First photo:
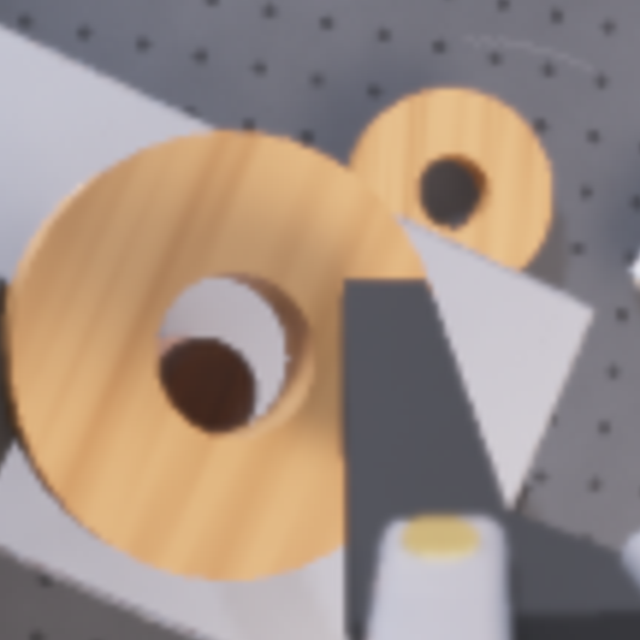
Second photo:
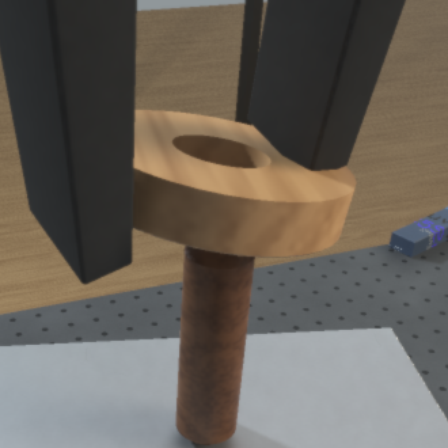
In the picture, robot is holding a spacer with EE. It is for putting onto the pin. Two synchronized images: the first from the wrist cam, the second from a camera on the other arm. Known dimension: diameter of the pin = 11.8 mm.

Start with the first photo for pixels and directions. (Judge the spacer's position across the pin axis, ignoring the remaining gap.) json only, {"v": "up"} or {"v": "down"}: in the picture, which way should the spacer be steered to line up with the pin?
{"v": "down"}

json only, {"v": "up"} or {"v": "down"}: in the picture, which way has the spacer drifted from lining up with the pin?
{"v": "up"}

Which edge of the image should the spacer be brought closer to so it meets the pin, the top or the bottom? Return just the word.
bottom

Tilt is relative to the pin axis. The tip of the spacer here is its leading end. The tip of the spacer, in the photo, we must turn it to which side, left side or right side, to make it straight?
right

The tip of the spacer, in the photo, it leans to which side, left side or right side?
left

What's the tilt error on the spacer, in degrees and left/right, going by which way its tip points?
11° left
